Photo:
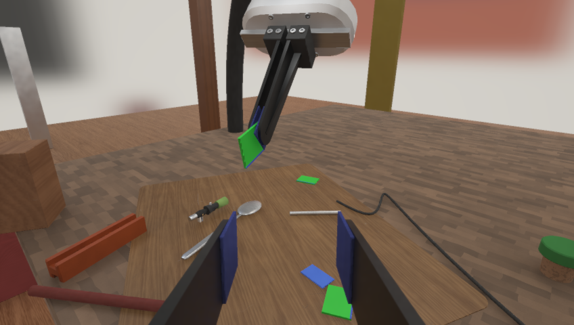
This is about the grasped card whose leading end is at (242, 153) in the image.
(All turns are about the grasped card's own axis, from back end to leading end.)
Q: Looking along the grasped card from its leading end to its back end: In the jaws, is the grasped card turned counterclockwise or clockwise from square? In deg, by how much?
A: 4.5 deg counterclockwise
